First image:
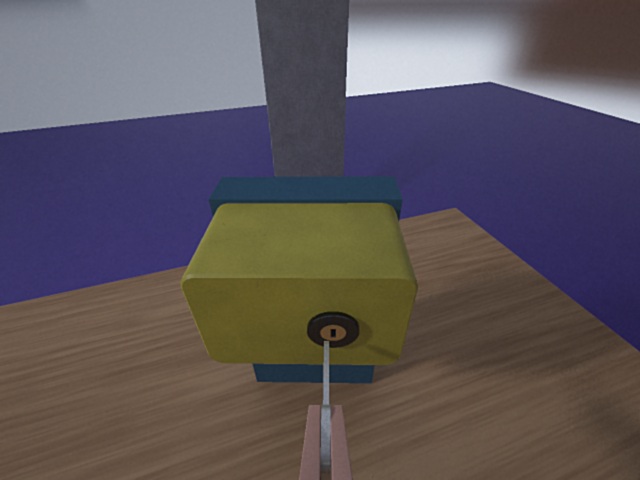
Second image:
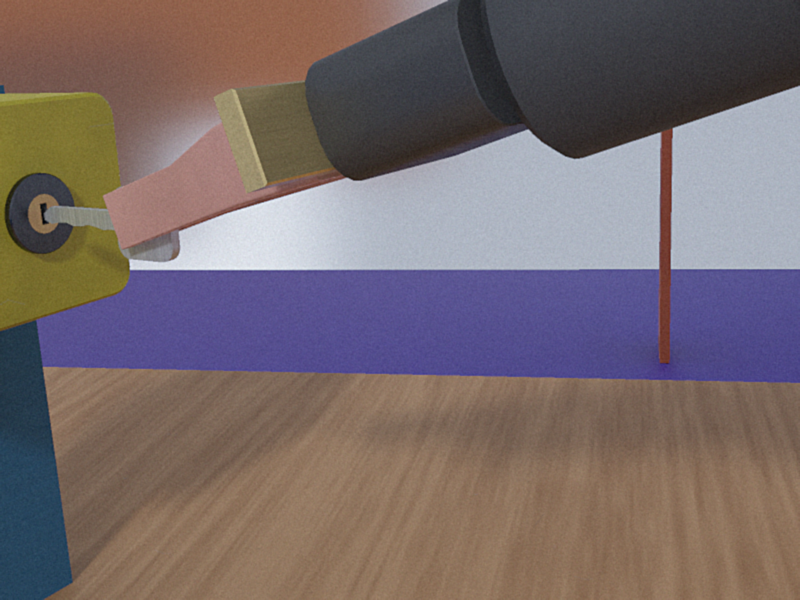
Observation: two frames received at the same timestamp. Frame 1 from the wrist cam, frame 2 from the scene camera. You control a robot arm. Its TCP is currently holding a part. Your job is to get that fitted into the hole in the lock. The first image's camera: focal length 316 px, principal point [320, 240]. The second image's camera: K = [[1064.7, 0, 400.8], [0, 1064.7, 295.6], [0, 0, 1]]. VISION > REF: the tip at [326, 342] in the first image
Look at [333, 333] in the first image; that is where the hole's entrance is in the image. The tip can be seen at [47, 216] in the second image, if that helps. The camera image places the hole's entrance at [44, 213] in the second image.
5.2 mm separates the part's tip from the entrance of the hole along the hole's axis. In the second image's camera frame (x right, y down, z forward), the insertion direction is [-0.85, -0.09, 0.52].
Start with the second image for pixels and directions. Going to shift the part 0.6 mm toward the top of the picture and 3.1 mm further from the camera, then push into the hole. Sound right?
Yes. It's already straight, so go ahead.
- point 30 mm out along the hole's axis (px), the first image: [334, 395]
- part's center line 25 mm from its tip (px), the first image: [326, 396]
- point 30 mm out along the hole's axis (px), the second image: [112, 218]
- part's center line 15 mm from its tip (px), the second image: [81, 218]
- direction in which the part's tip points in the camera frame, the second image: [-0.85, -0.09, 0.52]
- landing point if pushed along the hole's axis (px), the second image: [36, 215]
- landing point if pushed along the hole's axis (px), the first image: [326, 332]
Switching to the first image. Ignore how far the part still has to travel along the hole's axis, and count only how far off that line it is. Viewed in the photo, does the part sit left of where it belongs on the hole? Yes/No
Yes
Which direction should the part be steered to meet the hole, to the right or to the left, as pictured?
It should be steered to the right.
